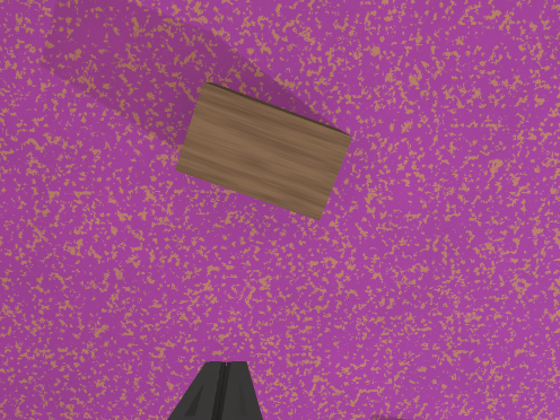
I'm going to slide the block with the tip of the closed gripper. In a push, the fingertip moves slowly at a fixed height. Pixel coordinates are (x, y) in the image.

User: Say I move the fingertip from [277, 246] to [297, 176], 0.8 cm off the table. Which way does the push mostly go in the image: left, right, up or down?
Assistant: up

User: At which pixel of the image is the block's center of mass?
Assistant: [263, 148]

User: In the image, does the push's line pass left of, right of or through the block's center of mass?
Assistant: Right of it

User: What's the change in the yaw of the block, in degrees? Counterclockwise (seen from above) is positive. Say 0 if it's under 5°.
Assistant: 26
